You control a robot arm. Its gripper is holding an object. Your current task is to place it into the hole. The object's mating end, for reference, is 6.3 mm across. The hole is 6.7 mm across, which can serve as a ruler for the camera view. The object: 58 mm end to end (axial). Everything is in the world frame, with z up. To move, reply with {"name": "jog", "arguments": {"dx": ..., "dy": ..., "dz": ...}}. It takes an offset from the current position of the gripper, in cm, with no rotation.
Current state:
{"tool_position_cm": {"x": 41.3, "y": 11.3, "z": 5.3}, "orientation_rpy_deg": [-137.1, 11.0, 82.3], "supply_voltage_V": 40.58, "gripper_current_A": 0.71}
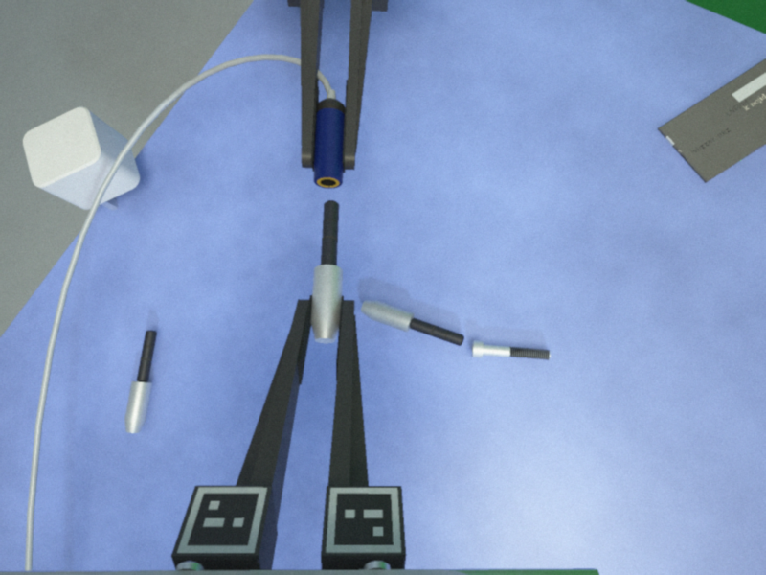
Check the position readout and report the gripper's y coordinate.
11.3 cm
